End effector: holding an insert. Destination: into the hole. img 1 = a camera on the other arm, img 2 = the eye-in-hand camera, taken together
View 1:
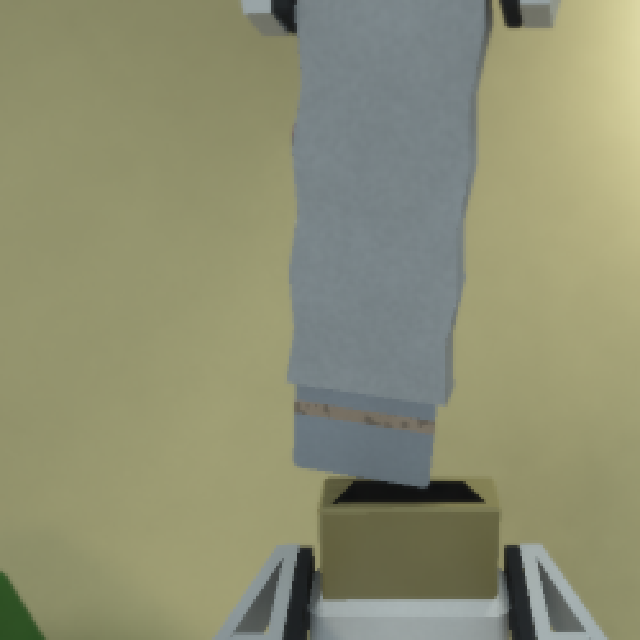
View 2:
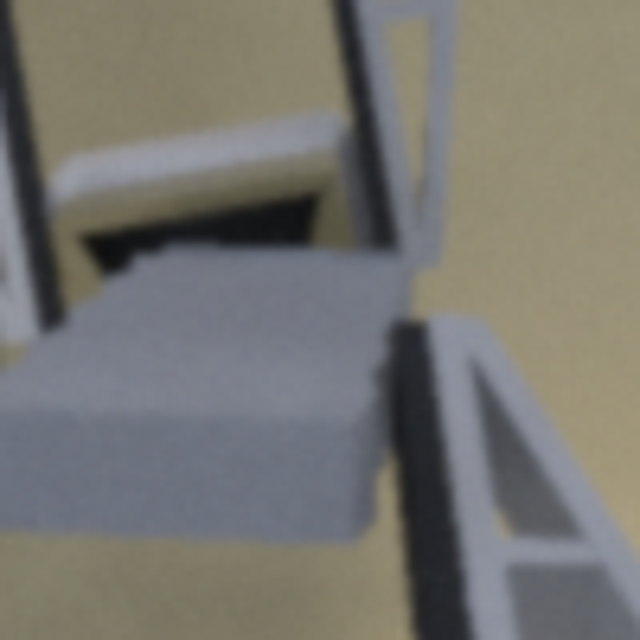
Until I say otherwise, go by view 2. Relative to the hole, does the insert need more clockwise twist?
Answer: No.
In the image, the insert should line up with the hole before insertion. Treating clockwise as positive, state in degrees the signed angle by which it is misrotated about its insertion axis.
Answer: +11°
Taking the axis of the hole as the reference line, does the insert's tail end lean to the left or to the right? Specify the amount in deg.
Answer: left, 5°
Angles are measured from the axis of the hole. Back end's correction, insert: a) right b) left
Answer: a
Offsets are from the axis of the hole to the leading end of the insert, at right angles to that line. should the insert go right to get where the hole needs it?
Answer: no
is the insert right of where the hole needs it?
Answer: yes
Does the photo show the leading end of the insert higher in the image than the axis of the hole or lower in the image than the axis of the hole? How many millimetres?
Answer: lower, 1.7 mm
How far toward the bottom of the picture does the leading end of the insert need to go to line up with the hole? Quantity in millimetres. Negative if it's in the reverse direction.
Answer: -1.7
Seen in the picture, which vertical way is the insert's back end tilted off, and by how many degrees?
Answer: Up, 2°
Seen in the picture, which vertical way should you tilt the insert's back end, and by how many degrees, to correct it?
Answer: Down, 2°
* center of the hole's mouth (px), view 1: [409, 492]
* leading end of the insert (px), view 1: [365, 468]
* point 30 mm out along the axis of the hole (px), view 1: [408, 216]
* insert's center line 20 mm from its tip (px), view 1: [376, 297]
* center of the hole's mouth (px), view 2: [205, 253]
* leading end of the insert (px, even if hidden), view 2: [286, 284]
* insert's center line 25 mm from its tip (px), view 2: [250, 338]
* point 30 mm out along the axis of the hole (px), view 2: [194, 337]
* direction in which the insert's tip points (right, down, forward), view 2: [0.12, -0.03, 0.99]
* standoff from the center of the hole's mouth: 1.6 mm
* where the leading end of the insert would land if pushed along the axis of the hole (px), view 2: [285, 280]
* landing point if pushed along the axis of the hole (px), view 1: [365, 481]
